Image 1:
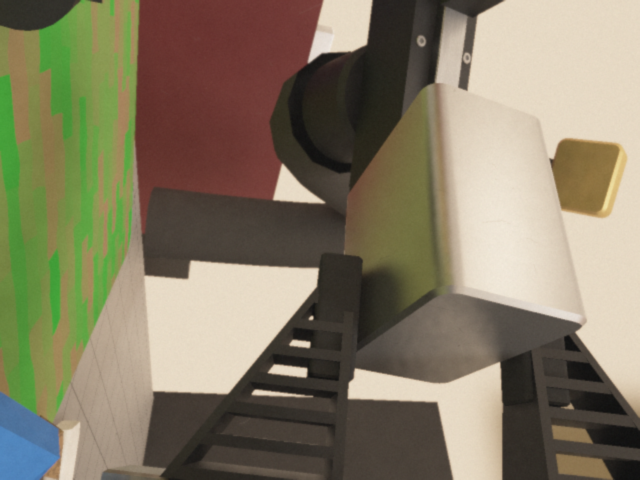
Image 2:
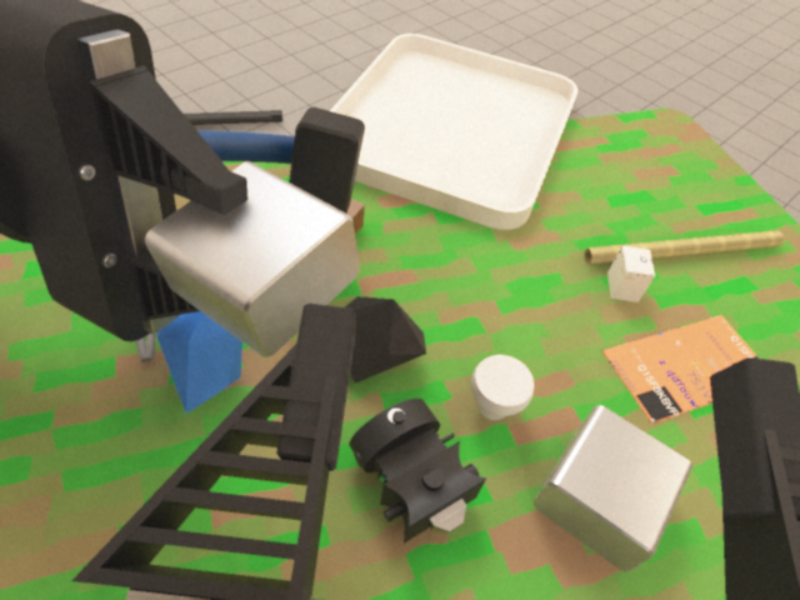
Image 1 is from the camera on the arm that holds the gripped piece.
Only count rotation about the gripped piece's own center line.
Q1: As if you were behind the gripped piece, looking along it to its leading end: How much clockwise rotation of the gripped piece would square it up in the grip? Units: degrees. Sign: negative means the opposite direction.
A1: -15
